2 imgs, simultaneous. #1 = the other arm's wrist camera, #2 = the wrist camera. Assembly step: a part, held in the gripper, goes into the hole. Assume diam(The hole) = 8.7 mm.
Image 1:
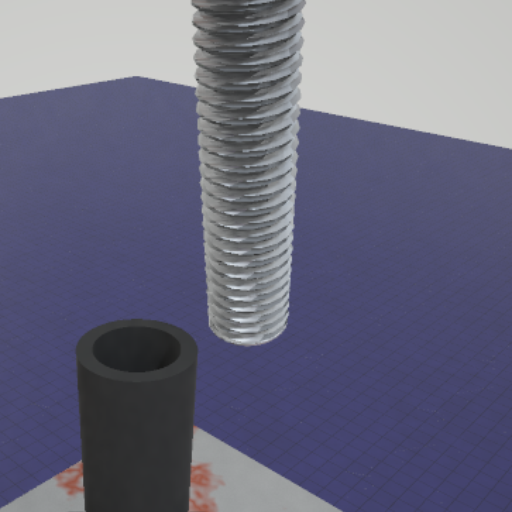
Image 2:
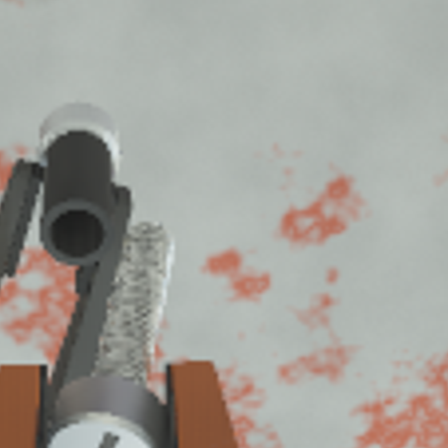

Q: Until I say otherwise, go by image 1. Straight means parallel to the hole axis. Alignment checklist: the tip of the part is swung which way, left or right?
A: right

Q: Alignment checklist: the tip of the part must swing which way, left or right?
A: left

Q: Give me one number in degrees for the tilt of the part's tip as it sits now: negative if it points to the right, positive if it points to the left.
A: -6°

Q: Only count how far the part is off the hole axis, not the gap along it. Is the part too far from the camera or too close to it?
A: Too far from the camera, by 4 mm.

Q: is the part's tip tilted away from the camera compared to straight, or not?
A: yes

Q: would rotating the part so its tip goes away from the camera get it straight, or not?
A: no

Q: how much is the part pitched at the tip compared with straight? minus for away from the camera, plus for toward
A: -13°

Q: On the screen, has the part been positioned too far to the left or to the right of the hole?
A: It has been positioned too far to the right.

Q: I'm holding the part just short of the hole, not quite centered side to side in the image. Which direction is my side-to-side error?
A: Rightward.

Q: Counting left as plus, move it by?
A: 11 mm
